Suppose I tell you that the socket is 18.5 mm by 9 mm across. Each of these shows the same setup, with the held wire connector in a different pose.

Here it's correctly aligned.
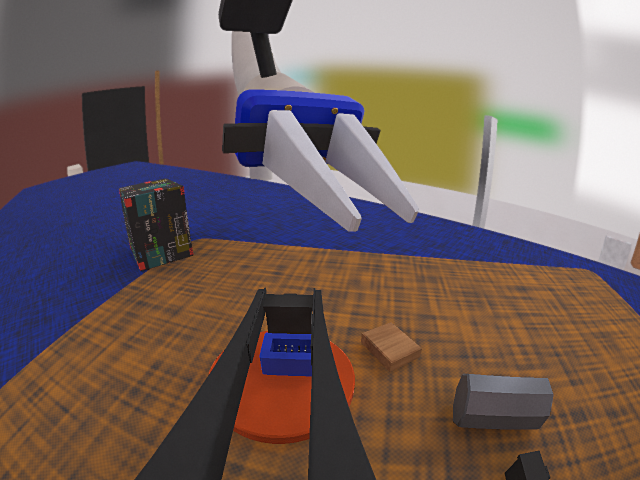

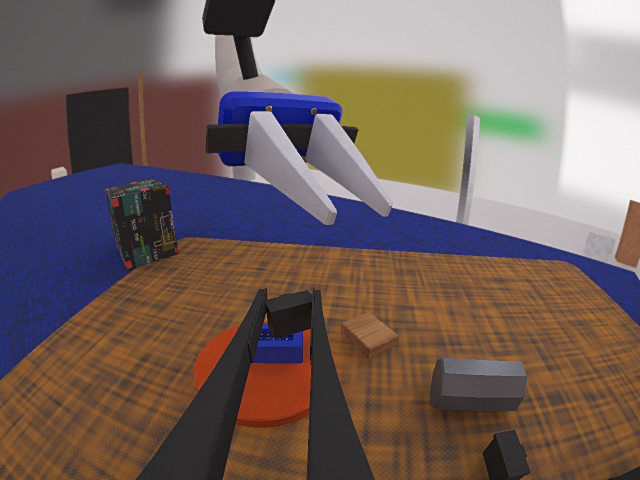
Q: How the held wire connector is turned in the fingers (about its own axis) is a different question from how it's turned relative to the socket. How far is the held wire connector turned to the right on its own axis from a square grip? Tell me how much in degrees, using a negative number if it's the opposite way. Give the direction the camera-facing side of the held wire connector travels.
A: 27
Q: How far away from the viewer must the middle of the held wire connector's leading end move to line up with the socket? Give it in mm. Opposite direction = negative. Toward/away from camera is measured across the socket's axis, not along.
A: 8.8
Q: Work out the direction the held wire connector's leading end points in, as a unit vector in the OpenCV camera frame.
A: [-0.01, 0.93, 0.37]

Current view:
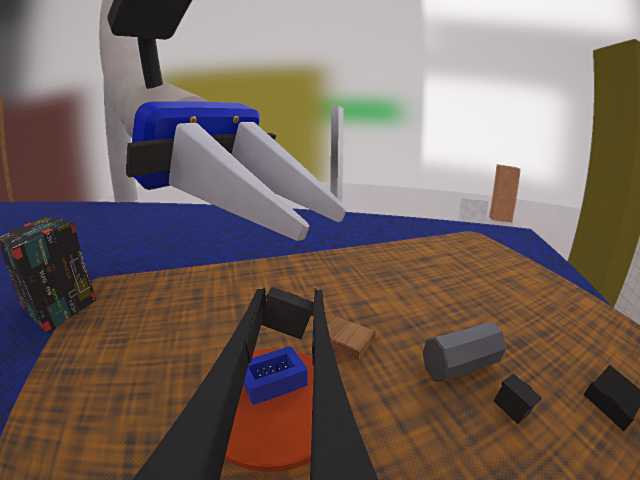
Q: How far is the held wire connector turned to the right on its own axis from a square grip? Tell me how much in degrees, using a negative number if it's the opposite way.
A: -3
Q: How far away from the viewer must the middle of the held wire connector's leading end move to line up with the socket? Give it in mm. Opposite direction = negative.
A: -6.1
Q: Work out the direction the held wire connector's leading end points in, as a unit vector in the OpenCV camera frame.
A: [-0.34, 0.92, 0.20]

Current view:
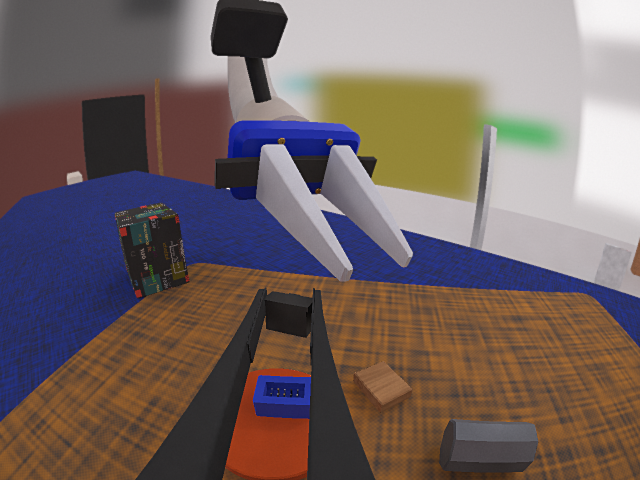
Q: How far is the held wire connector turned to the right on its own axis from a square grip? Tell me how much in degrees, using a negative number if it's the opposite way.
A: -19
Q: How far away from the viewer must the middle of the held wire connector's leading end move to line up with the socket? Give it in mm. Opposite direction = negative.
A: -7.4
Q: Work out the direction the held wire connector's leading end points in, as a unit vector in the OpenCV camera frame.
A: [-0.01, 0.97, 0.24]

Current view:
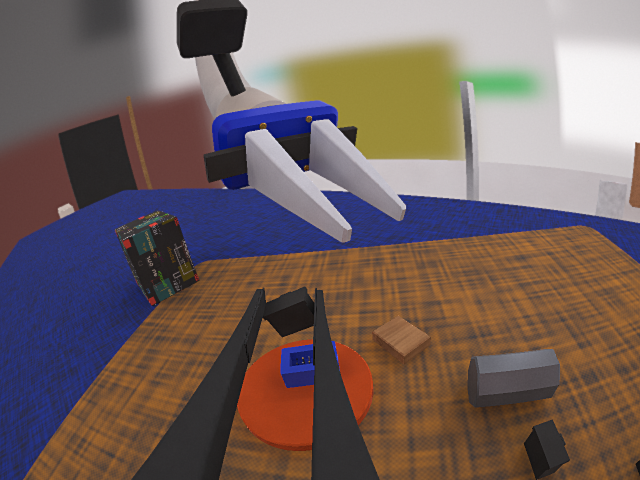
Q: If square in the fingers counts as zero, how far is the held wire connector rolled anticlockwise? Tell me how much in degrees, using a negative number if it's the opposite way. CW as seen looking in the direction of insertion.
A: 2
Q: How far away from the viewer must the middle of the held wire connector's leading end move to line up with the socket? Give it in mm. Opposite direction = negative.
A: 1.7
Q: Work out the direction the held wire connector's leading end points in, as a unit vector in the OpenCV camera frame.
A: [0.46, 0.78, 0.42]

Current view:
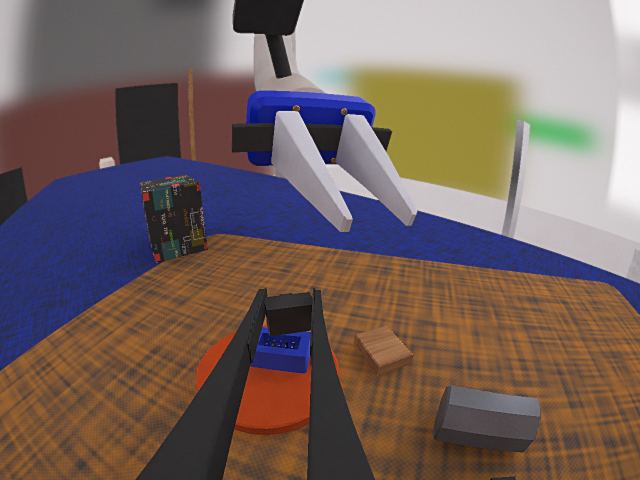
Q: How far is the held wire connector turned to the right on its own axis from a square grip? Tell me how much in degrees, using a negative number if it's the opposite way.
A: 18
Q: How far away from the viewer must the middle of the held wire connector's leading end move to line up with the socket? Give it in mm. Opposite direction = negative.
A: 3.8
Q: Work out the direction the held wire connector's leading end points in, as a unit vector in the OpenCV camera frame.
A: [-0.05, 0.92, 0.40]

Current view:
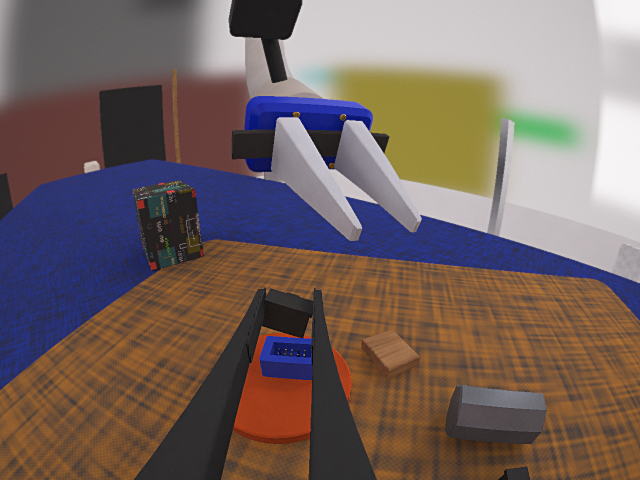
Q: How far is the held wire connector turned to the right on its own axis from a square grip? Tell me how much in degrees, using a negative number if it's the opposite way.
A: -7
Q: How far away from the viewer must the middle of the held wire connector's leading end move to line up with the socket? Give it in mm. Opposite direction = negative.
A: 1.4
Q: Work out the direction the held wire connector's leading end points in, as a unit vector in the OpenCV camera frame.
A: [-0.25, 0.89, 0.39]

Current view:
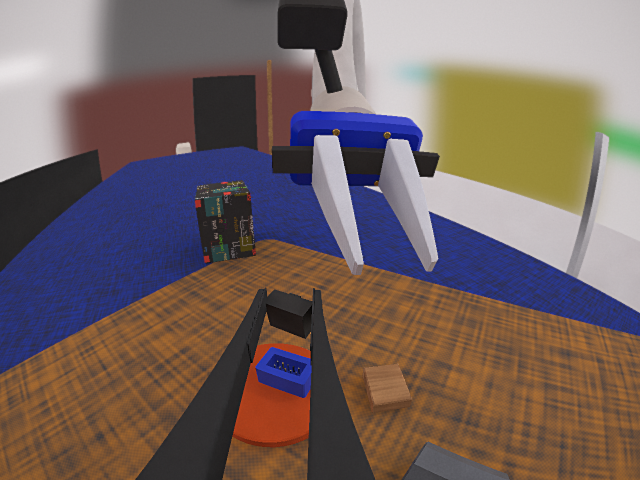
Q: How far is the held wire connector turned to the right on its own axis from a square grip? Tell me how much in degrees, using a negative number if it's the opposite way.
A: -28
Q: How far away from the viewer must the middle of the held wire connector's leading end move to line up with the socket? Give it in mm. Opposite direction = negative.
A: 3.3
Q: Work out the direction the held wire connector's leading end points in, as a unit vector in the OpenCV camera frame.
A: [0.08, 0.86, 0.51]
